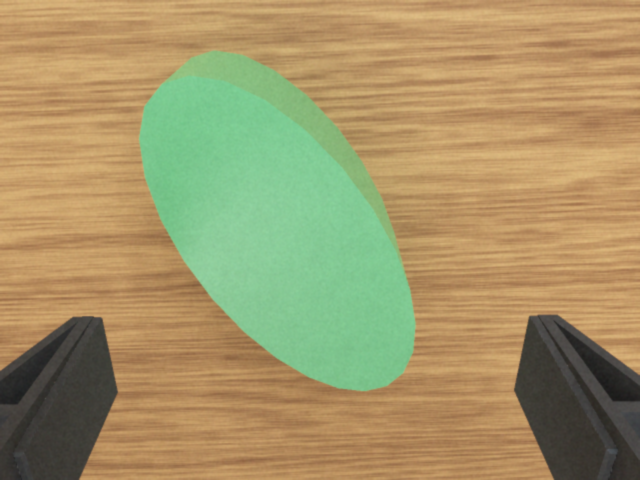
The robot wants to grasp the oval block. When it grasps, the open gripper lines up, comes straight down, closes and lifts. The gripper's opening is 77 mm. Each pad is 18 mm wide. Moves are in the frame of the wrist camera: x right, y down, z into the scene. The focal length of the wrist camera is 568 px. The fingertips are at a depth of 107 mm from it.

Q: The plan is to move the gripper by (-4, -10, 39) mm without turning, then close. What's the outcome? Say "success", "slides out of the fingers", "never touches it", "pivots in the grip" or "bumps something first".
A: success
